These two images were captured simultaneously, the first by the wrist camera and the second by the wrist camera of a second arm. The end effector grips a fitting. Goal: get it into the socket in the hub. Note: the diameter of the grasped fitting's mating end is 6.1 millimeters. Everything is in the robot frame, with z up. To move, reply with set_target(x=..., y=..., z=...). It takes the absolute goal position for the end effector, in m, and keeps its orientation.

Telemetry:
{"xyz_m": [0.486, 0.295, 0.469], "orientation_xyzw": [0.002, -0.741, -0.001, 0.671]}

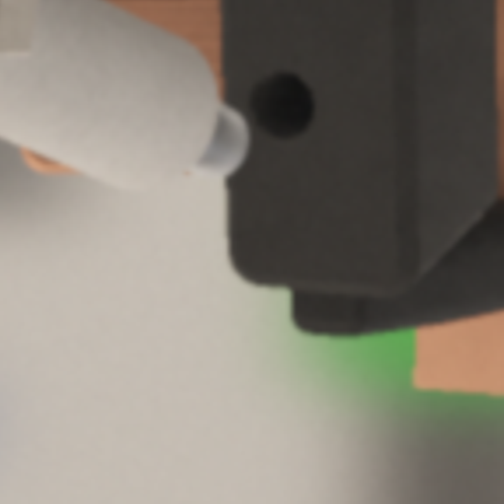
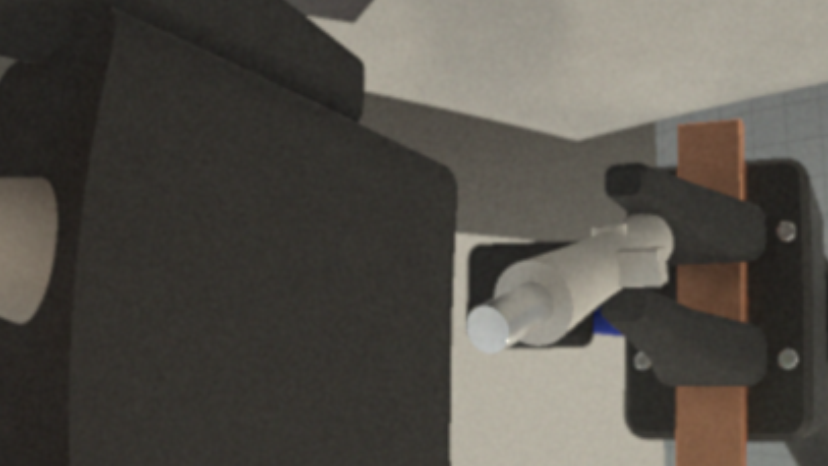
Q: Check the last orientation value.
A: [0.002, -0.741, -0.001, 0.671]
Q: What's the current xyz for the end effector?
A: [0.486, 0.295, 0.469]
